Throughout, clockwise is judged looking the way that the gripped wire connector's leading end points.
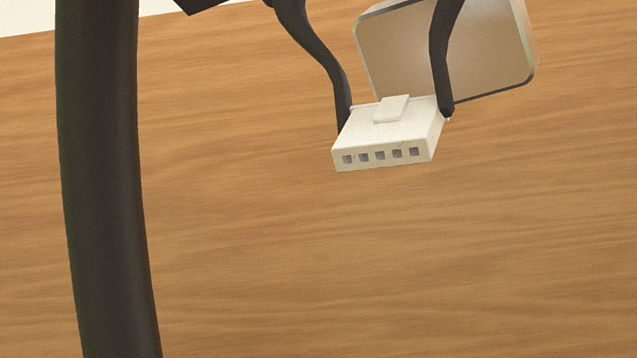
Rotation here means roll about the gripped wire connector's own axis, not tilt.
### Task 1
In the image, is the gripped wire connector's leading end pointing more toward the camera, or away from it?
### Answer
toward

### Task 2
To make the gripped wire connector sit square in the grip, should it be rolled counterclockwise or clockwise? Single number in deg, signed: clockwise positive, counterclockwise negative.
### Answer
9.9
